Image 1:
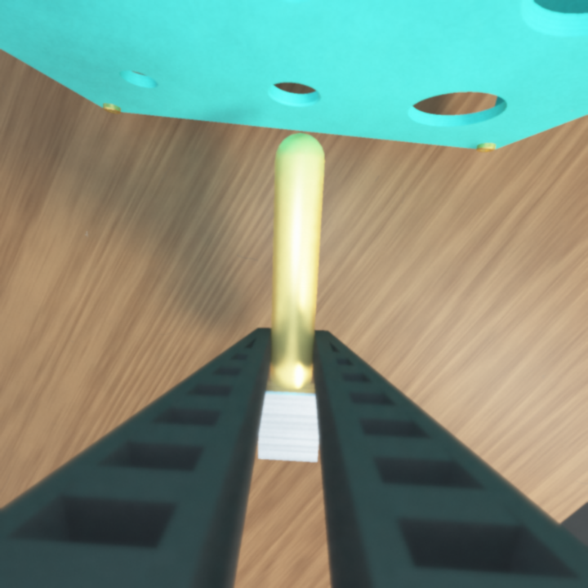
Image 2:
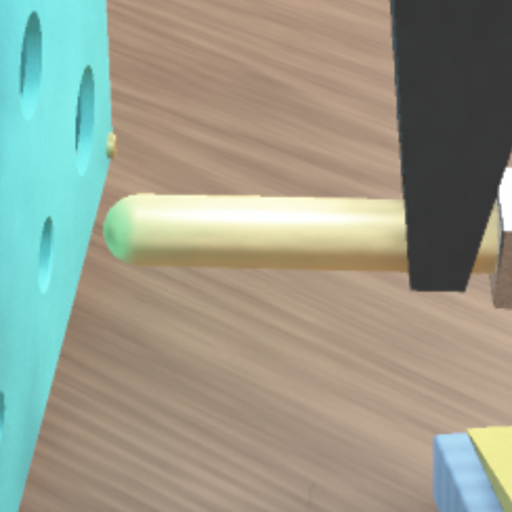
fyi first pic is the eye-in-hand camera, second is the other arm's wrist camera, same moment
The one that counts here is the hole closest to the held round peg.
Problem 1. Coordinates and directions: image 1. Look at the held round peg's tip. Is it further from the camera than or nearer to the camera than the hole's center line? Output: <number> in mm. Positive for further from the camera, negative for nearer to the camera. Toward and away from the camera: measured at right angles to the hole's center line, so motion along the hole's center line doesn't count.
-4.6

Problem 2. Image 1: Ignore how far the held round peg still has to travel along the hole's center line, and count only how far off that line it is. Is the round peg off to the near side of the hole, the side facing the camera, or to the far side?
near

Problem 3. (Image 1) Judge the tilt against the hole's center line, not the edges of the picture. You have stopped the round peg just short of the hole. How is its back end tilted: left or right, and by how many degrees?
Right, 4°

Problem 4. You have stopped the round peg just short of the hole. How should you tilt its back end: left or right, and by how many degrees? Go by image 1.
Left, 4°
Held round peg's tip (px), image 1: [300, 134]
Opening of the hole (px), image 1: [294, 95]
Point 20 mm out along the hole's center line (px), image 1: [285, 176]
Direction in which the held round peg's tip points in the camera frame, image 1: [0.03, -0.97, -0.23]
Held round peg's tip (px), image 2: [104, 229]
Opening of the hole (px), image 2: [46, 254]
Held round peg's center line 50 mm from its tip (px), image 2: [387, 235]
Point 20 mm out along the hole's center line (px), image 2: [156, 263]
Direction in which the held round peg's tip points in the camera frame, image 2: [-0.99, -0.02, 0.11]
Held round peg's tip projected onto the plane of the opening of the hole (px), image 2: [47, 225]
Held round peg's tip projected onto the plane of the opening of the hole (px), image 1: [305, 88]

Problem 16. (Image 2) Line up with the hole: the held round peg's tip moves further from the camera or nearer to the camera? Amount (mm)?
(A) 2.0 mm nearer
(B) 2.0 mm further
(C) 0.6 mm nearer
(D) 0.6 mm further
D

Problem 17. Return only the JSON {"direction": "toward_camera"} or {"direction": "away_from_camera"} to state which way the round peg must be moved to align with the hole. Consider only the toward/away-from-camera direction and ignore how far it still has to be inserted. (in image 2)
{"direction": "away_from_camera"}

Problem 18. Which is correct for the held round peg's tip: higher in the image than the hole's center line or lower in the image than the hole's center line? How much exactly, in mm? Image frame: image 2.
Higher, 5.3 mm

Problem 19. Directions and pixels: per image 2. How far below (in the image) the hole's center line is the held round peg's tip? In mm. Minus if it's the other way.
-5.3
